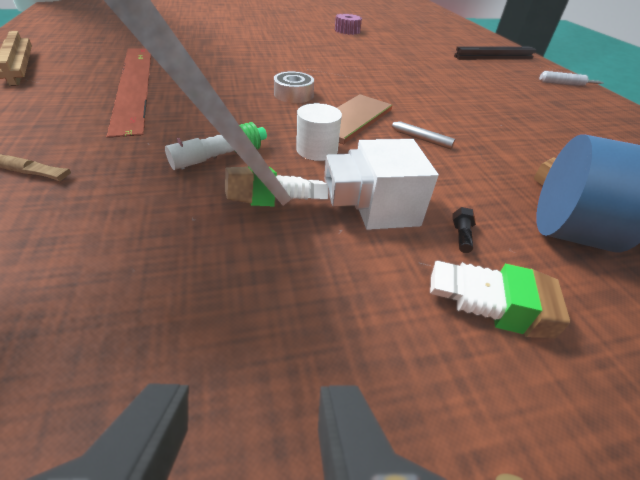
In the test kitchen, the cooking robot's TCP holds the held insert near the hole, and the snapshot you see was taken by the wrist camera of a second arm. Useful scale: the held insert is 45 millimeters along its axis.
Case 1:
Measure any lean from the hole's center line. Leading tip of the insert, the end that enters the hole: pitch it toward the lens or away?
Toward the lens

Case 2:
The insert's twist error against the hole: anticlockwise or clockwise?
The twist error is anticlockwise.

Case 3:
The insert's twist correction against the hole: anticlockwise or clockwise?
The twist correction is clockwise.

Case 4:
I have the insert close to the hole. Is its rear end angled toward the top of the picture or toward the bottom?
Top

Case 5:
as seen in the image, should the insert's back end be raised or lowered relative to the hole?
it should be lowered.

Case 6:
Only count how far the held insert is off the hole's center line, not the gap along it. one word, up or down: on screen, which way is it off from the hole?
down

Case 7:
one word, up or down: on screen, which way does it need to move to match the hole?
up
